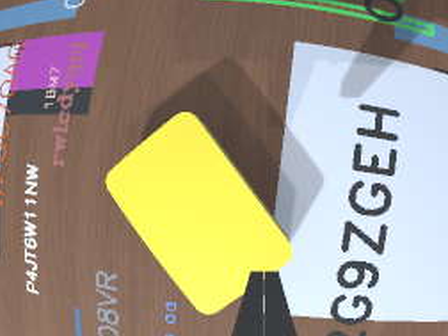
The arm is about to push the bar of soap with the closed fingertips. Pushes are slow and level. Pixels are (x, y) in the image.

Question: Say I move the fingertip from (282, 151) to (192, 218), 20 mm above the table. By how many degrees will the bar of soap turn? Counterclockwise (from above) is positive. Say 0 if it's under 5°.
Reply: 0
